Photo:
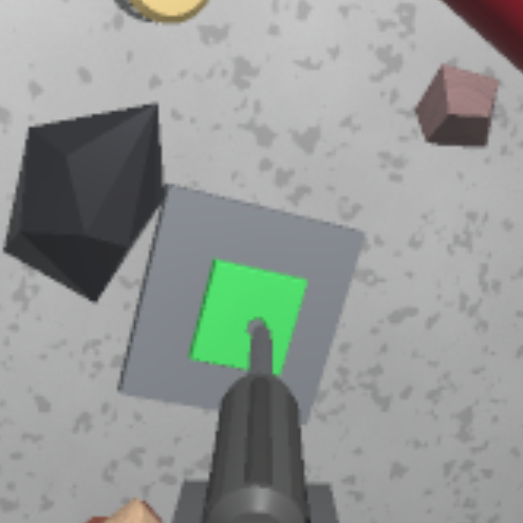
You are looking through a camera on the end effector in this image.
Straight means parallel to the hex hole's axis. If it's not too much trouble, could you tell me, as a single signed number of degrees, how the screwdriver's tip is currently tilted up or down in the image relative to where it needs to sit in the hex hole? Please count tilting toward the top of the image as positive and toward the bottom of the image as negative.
-5°
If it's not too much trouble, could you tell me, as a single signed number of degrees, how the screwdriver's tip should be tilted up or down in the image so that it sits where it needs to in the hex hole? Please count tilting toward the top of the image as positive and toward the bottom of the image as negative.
+5°
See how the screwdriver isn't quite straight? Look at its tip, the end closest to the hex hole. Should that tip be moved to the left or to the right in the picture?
Left
